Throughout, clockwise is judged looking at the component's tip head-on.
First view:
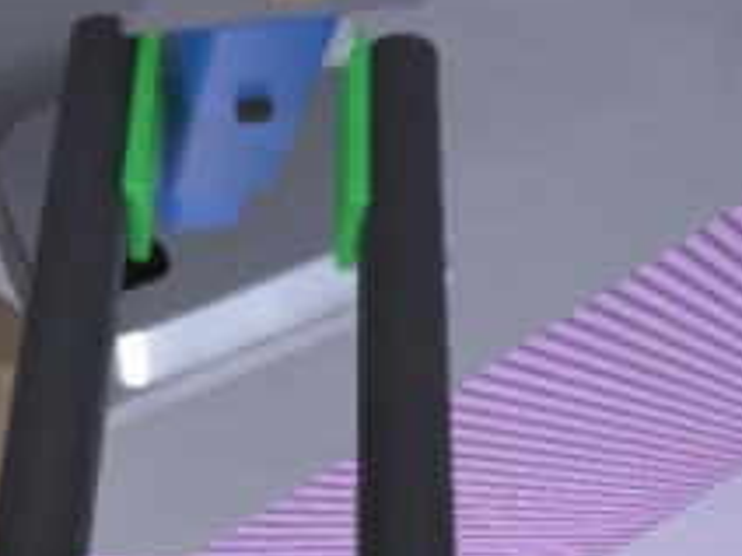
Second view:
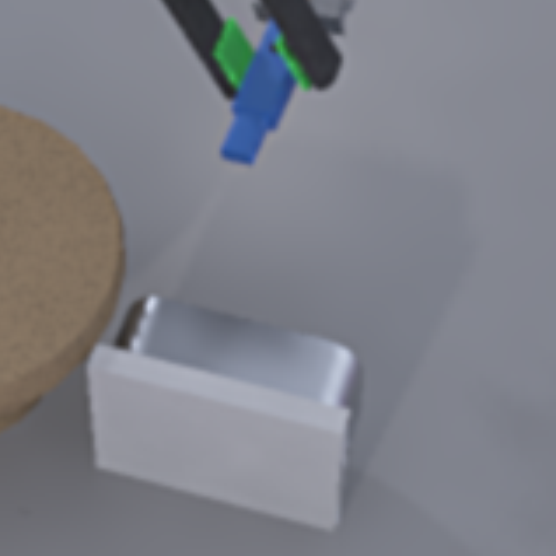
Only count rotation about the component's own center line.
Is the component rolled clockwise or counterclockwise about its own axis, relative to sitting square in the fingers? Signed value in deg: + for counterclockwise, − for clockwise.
-16
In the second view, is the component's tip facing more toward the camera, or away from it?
Toward
